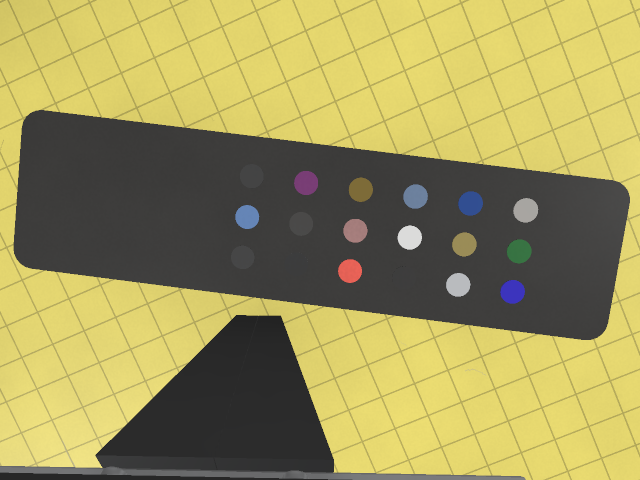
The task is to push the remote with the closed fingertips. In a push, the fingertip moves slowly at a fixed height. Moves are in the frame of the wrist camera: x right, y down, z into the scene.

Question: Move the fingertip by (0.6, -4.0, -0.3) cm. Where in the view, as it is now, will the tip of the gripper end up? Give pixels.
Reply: (275, 205)

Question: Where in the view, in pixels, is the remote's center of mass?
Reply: (315, 224)

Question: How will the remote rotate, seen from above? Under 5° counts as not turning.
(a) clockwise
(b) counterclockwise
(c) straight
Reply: a

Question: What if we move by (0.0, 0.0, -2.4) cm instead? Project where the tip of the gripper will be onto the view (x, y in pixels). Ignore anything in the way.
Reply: (246, 345)
